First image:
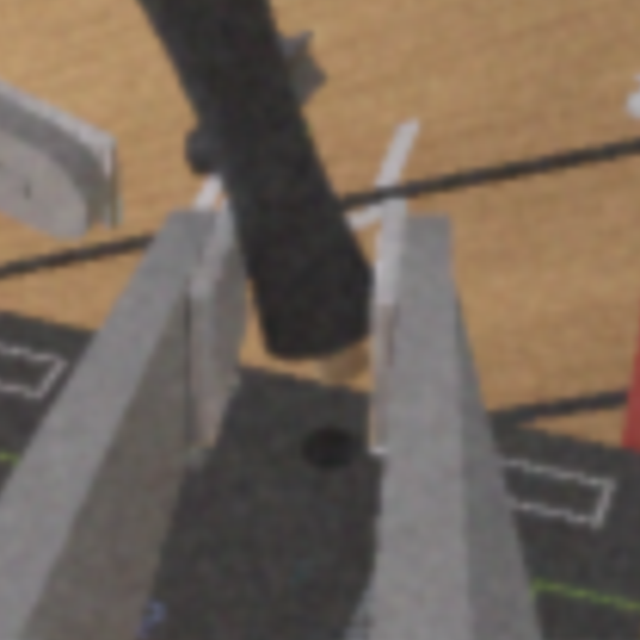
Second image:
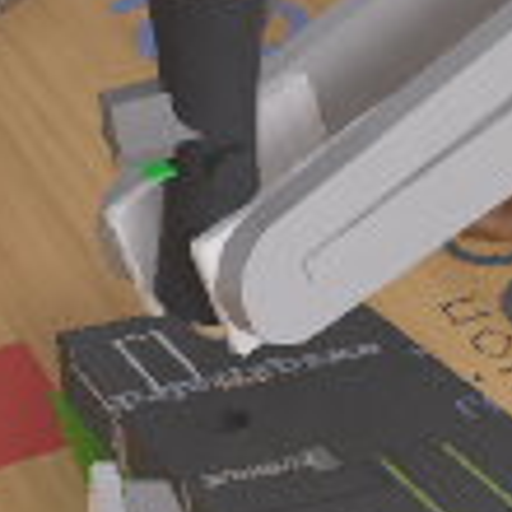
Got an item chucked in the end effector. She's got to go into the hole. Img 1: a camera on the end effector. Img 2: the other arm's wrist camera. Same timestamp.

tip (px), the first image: (344, 370)
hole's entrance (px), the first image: (330, 447)
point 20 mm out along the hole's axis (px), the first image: (328, 295)
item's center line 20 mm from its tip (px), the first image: (278, 193)
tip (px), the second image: (215, 321)
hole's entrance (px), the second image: (223, 420)
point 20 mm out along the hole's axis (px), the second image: (212, 252)
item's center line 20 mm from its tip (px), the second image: (211, 177)
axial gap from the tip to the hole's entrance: 11 mm
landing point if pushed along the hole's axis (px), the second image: (221, 414)
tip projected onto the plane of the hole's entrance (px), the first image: (345, 453)

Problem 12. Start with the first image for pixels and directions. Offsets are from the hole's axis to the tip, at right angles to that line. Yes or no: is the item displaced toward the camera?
Yes

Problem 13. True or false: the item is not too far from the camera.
True

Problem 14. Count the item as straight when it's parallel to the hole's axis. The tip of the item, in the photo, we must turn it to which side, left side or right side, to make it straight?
left

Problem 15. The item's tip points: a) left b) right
b

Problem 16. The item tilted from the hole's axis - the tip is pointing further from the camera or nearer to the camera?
nearer
